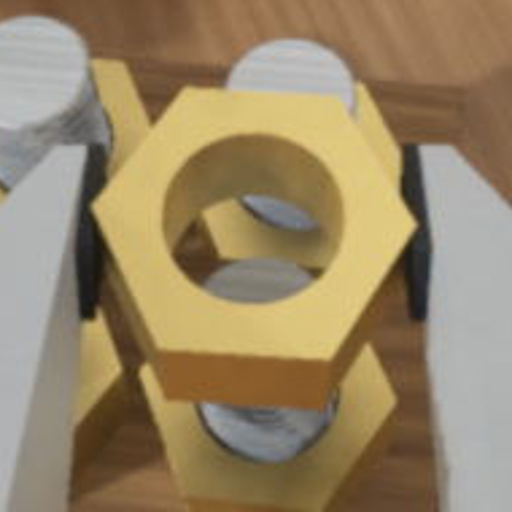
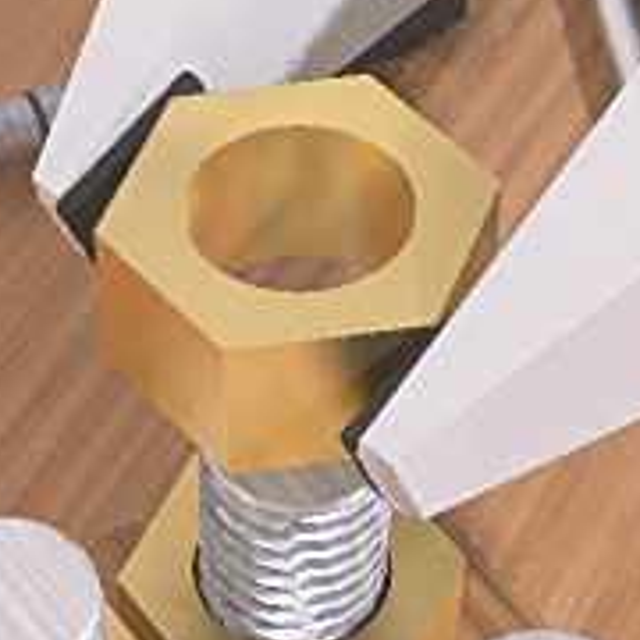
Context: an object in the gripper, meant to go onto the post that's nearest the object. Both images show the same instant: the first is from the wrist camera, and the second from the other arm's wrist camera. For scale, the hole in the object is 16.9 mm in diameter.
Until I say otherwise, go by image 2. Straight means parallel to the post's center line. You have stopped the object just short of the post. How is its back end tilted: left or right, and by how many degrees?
Left, 2°
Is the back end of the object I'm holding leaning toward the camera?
No.
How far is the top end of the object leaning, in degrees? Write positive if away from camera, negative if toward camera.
+2°
